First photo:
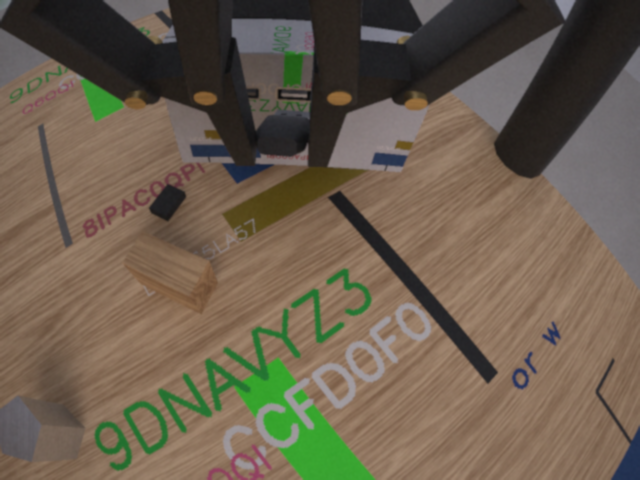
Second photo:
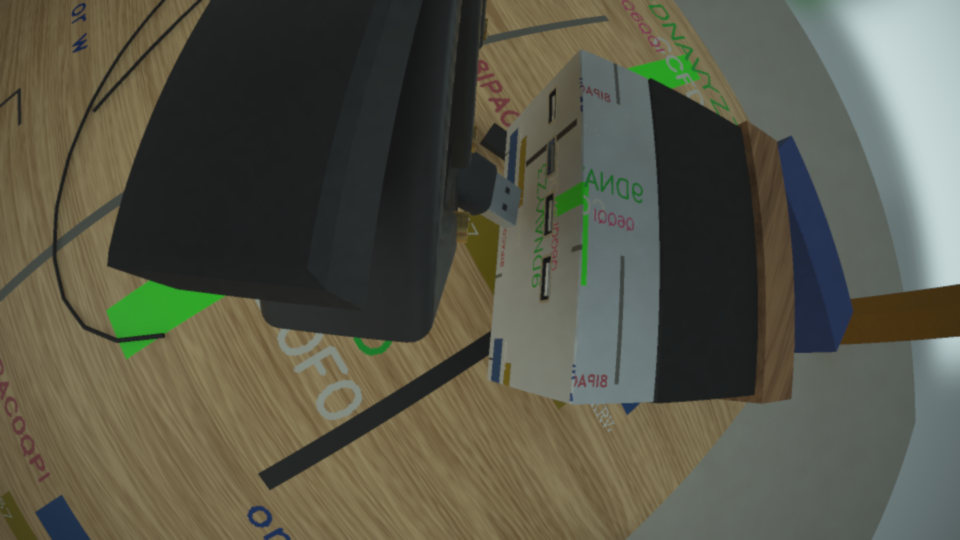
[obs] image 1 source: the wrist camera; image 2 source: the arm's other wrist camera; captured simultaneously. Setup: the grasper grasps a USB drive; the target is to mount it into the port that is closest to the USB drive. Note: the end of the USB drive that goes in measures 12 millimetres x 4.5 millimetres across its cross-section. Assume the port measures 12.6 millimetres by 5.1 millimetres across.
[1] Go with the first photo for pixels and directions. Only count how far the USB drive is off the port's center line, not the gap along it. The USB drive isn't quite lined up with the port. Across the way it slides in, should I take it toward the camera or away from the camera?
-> toward
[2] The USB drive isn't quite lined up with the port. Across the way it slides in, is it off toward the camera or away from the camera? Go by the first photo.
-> away
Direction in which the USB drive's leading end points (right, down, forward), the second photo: [0.68, 0.31, 0.66]
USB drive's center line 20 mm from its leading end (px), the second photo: [463, 177]
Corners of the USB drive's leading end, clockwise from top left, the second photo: [510, 192], [522, 189], [516, 226], [504, 228]
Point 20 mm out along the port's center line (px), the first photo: [292, 131]
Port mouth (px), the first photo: [294, 94]
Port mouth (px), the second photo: [549, 214]
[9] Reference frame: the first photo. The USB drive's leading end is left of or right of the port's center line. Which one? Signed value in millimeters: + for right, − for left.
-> 0.3
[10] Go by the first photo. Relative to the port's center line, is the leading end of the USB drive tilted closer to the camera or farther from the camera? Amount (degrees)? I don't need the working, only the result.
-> Farther, 25 degrees
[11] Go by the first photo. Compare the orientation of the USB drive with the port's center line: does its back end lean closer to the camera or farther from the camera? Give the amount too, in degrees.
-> Closer, 25 degrees
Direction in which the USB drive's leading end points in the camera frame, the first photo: [0.09, -0.58, 0.81]
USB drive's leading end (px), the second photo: [513, 208]
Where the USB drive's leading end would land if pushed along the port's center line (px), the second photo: [547, 216]
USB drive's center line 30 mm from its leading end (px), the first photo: [277, 145]
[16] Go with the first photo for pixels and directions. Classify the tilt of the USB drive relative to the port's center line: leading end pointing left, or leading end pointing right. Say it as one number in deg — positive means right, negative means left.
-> 8
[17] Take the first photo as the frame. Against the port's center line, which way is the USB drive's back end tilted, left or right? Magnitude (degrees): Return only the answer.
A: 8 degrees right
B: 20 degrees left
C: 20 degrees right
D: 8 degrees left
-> D
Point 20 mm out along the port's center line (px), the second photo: [486, 200]
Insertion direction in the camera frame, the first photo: [-0.01, -0.88, 0.48]
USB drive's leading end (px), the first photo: [293, 116]
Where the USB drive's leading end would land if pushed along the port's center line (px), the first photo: [294, 97]
